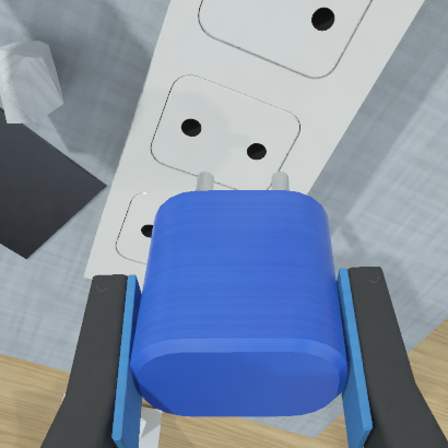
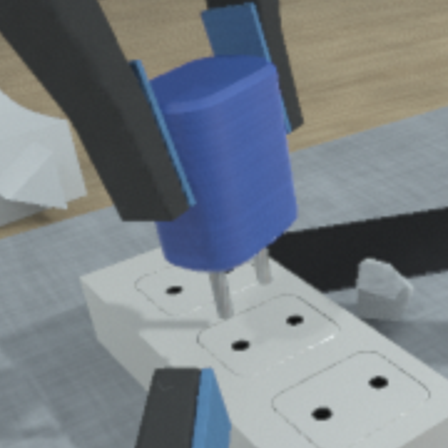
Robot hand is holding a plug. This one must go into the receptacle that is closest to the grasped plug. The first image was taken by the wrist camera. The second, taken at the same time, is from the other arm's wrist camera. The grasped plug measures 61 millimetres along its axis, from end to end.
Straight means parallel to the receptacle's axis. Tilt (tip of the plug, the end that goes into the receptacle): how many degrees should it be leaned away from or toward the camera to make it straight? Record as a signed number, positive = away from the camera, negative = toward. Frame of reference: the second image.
2°
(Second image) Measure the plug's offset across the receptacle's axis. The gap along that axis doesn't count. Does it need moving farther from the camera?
Yes.
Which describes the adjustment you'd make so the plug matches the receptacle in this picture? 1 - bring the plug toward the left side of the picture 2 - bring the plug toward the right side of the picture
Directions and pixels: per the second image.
2
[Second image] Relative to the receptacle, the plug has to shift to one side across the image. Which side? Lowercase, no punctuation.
right
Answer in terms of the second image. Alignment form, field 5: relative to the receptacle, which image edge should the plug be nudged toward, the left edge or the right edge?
Right edge
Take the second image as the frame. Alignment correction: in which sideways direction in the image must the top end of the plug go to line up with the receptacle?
Right
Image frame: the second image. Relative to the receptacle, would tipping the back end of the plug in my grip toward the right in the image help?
Yes
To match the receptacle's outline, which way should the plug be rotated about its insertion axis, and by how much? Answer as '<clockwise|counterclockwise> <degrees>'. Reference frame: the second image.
clockwise 23
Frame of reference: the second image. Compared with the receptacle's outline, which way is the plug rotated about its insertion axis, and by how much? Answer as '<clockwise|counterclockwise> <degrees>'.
counterclockwise 23
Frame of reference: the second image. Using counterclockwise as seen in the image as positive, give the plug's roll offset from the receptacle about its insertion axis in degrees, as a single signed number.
23
